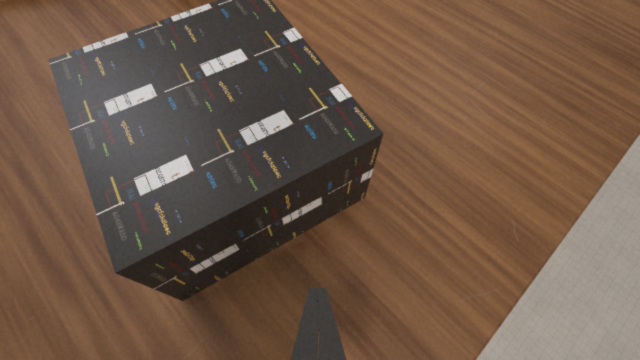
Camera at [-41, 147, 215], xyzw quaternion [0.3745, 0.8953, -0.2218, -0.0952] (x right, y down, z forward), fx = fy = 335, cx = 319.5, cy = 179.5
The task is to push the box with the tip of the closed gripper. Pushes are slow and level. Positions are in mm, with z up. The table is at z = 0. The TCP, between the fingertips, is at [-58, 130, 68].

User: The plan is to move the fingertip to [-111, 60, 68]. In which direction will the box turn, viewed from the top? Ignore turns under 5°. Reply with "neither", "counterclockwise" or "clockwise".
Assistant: counterclockwise

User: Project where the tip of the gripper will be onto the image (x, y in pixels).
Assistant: [294, 125]

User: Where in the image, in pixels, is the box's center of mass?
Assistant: [222, 135]

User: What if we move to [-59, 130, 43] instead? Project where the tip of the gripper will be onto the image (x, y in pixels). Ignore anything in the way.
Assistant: [319, 298]

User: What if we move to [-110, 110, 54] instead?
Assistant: [361, 196]
